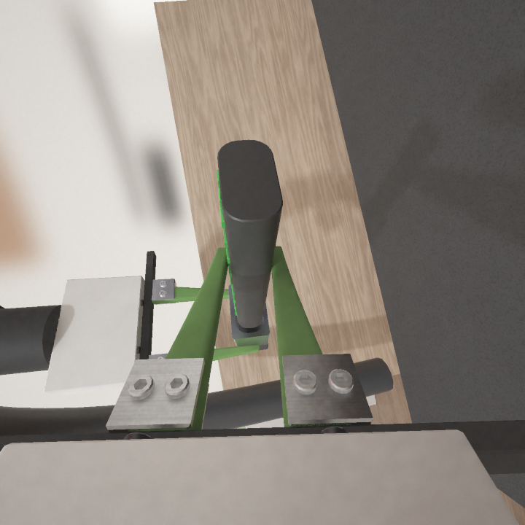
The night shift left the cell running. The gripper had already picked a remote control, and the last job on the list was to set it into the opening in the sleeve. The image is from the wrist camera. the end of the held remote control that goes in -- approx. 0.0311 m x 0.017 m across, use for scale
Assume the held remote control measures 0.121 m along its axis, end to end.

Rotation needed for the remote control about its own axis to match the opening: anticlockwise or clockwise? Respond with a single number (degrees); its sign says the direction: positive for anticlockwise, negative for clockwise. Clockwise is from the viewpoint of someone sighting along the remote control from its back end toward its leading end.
-1
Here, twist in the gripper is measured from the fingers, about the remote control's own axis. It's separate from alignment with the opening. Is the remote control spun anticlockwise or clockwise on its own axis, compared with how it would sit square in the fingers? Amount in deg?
anticlockwise, 6°
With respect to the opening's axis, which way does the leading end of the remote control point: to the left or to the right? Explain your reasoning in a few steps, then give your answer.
Leading end at [248, 305]
50 mm back along its center line: [248, 276]
If it were straight, that would be at [244, 276]
The difference has a component of 4.3 px to the right
At about 1.92 px/mm, that's 4.3 / 1.92 = 2.2 mm
Its back end leans asin(2.2 / 50) = 3° that way, so its leading end points to the left
=> left
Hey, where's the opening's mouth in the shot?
[248, 308]
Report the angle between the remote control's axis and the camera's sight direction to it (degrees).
18°
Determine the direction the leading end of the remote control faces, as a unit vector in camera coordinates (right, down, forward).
[-0.05, 0.45, 0.89]
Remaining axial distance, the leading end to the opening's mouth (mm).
5.5 mm
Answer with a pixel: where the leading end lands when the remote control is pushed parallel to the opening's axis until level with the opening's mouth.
[249, 307]
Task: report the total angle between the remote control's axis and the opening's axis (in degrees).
3°
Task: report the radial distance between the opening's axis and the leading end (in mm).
0.8 mm
